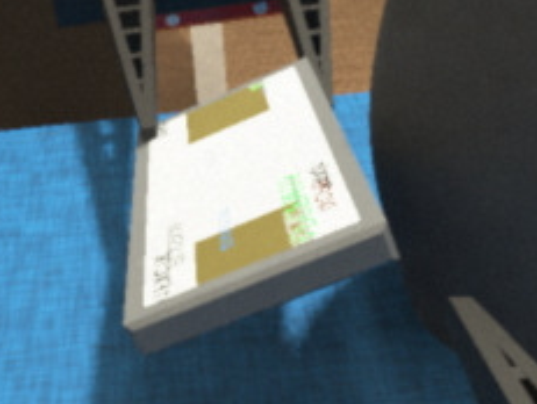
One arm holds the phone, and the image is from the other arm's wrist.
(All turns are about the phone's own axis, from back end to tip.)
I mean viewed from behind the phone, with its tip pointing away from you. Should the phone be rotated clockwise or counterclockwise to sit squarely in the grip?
Counterclockwise
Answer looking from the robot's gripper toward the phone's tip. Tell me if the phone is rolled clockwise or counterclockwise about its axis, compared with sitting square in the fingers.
Clockwise
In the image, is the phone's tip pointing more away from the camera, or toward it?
Toward
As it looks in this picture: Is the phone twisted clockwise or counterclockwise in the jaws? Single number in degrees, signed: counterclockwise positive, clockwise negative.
+17
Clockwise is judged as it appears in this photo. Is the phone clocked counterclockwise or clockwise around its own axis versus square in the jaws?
Counterclockwise
